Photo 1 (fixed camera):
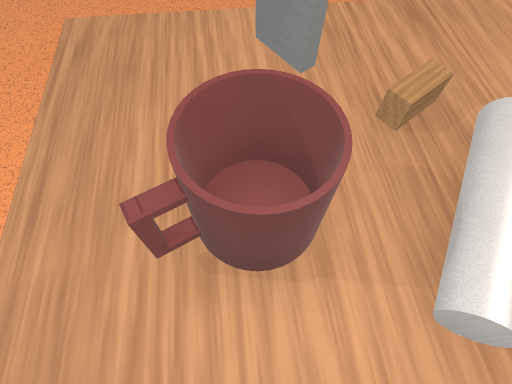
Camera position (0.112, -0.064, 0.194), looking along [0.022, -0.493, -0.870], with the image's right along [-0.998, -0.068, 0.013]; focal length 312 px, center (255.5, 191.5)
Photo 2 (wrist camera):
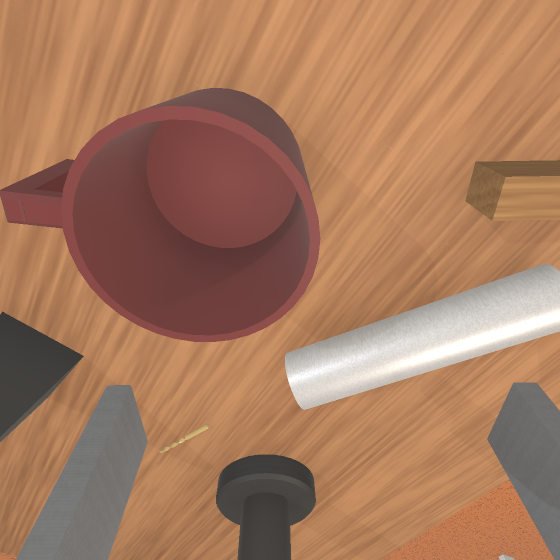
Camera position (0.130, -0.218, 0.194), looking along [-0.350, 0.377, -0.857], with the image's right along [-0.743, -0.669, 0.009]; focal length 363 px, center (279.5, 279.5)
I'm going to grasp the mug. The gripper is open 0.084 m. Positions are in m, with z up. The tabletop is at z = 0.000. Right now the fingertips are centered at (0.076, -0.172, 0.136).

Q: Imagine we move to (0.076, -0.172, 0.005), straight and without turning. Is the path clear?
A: No.
